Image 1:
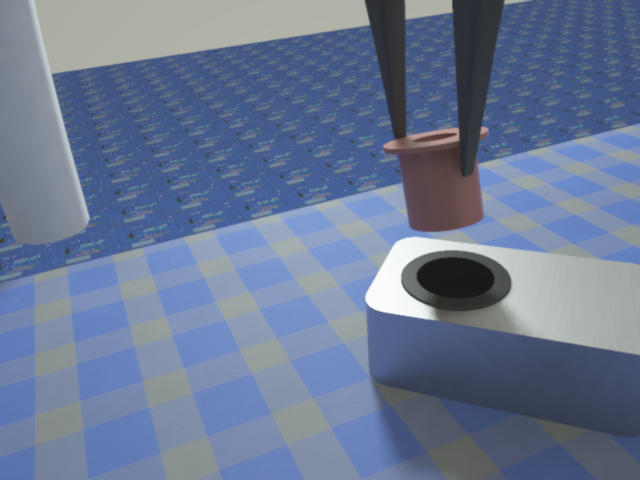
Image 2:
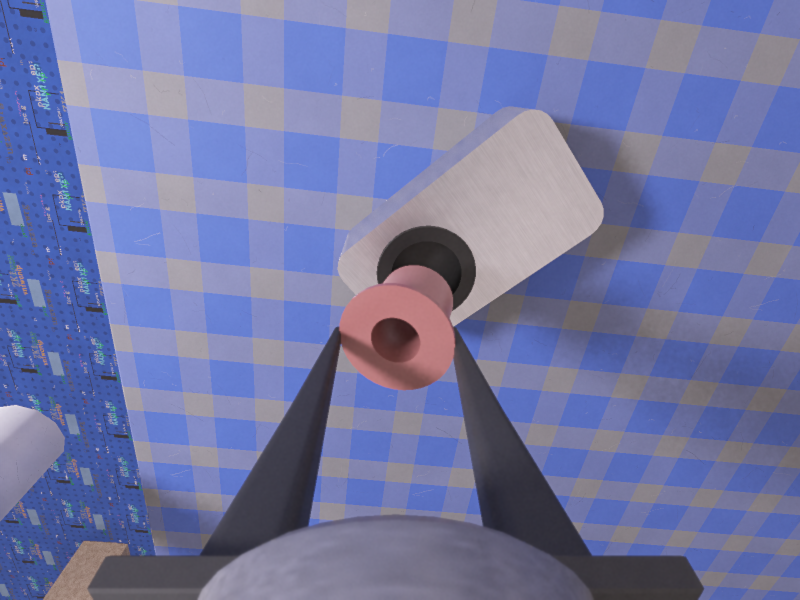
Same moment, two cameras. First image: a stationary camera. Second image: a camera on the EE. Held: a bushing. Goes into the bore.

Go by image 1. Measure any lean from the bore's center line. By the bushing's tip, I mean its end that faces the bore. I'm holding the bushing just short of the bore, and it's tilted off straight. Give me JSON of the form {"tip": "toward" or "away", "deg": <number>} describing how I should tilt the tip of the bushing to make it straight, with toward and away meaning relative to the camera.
{"tip": "away", "deg": 12}
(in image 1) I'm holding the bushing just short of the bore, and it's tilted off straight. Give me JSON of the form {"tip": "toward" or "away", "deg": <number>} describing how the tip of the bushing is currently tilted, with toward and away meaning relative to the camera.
{"tip": "toward", "deg": 12}
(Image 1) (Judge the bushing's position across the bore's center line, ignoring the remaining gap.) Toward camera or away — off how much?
3.4 mm away from the camera.
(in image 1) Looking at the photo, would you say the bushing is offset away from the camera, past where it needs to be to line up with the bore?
Yes
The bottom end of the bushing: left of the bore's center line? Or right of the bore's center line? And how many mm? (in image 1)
4.3 mm left
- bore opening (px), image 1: [455, 276]
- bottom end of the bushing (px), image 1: [446, 220]
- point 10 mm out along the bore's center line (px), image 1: [455, 255]
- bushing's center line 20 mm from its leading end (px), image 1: [439, 170]
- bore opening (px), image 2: [426, 275]
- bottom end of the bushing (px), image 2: [416, 300]
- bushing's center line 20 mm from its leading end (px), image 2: [404, 323]
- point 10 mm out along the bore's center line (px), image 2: [427, 284]
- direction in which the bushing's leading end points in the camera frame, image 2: [0.25, -0.42, 0.87]
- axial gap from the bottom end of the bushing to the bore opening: 23.7 mm
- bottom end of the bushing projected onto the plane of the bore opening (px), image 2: [414, 277]
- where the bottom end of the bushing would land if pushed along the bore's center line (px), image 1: [444, 271]
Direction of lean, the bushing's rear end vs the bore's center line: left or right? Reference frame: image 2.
left
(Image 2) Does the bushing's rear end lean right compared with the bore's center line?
no
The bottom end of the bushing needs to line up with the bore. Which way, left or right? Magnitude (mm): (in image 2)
5.5 mm right
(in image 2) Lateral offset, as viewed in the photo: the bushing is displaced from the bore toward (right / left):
Left
